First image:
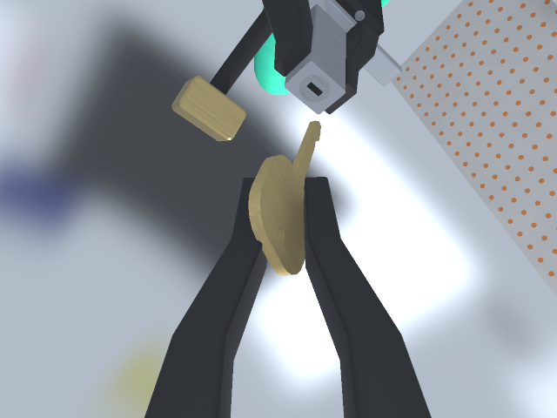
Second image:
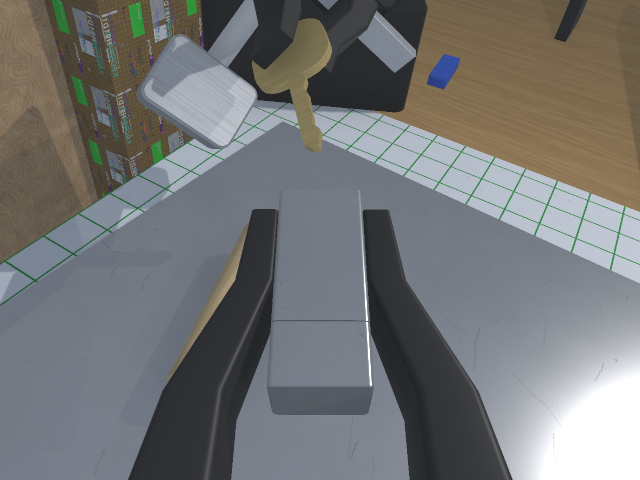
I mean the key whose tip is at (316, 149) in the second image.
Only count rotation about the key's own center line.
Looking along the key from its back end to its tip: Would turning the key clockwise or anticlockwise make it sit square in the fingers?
Clockwise
